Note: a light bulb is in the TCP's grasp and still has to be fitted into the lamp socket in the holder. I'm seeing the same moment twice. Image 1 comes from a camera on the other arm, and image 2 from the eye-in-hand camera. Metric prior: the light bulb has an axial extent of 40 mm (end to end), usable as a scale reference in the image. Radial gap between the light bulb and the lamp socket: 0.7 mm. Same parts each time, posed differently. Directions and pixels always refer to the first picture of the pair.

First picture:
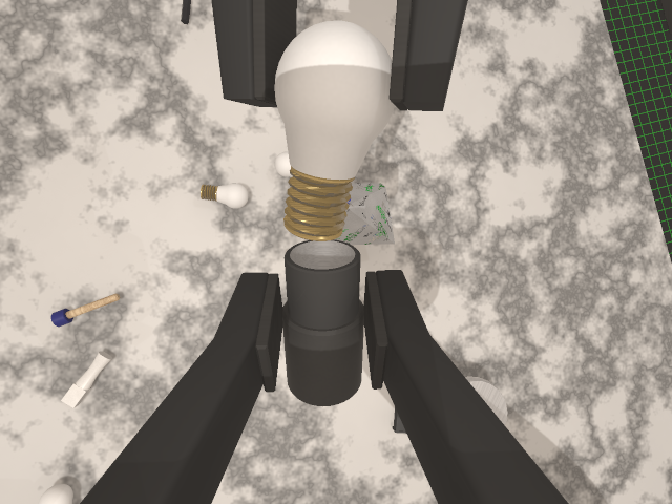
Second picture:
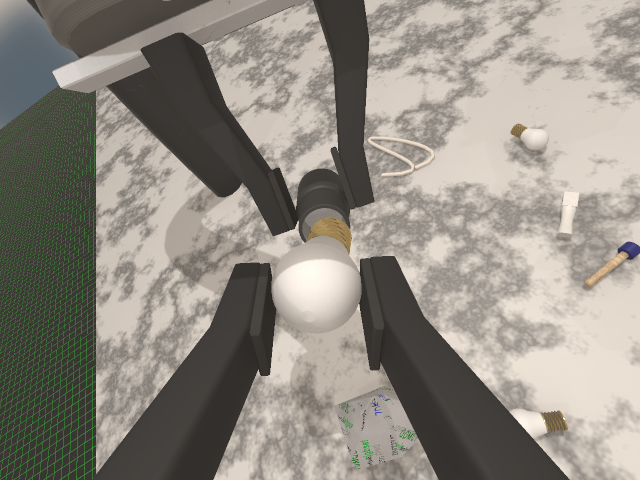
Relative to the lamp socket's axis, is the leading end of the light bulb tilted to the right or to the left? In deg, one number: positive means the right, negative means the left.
-10
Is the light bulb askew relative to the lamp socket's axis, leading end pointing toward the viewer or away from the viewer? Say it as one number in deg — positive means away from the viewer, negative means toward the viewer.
3

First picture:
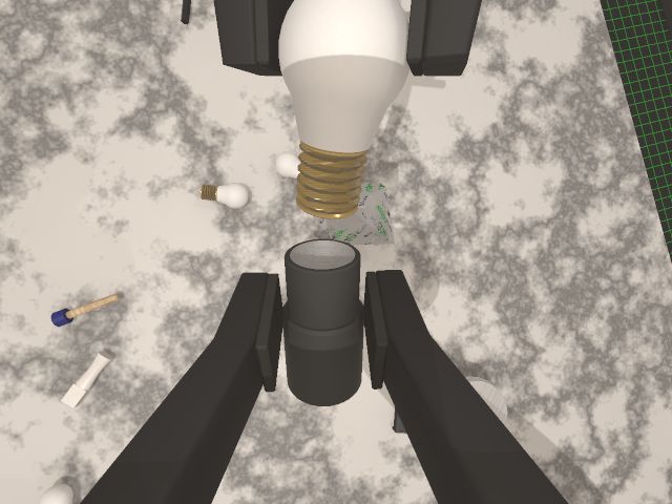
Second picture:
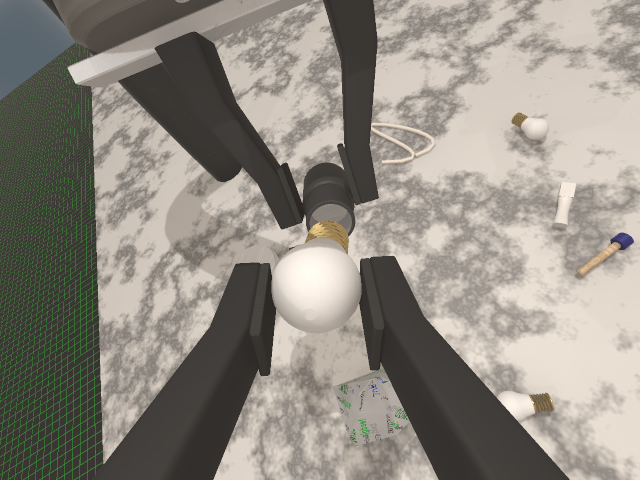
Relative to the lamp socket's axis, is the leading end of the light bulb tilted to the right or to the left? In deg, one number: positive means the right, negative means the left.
-7
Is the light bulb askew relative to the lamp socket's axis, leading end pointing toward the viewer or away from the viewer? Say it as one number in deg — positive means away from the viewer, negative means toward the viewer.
7

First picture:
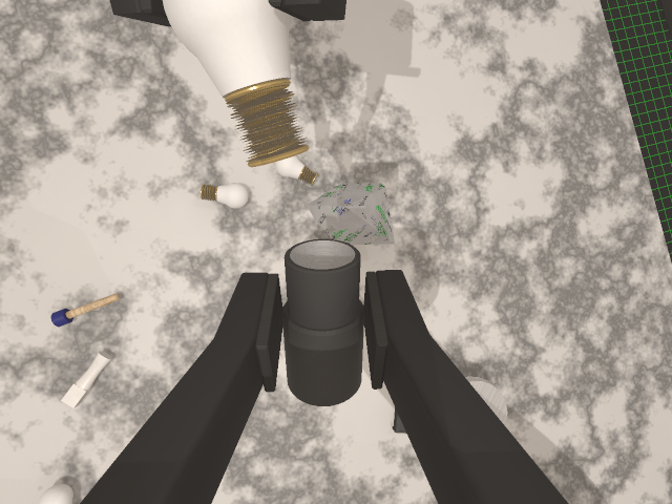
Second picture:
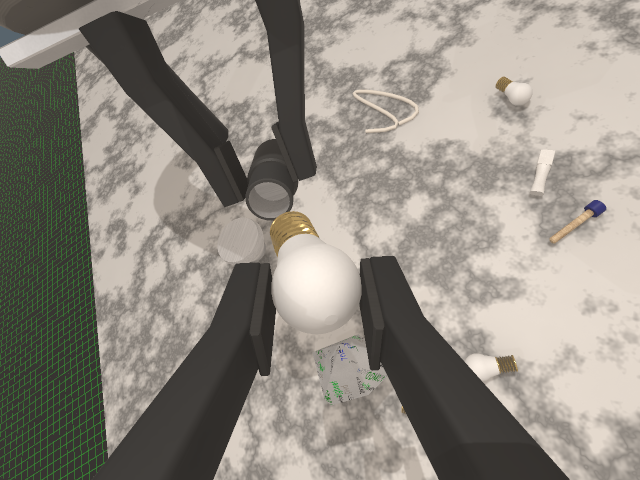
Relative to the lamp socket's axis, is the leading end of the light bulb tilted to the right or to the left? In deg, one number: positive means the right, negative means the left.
15
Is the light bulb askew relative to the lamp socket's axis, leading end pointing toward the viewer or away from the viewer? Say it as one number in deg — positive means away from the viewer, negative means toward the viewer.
-6

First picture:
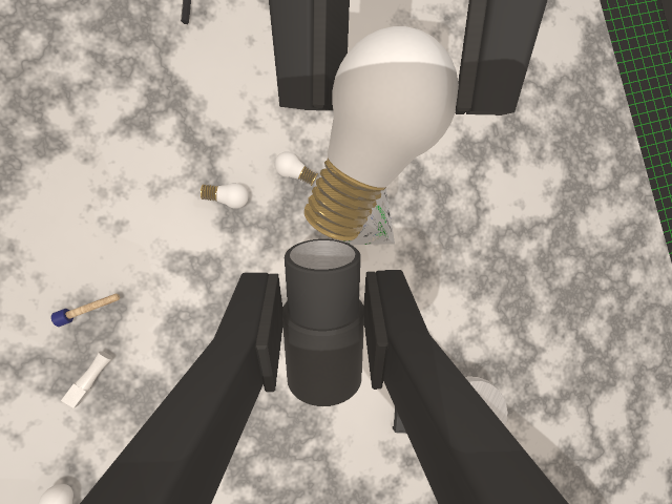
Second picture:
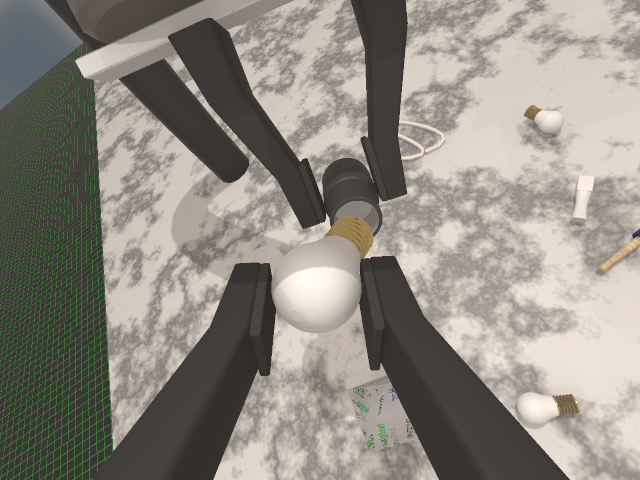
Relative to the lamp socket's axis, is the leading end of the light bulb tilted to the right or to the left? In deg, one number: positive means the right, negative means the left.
-24
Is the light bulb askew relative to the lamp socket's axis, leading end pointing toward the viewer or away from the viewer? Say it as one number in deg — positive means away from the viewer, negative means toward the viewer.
8
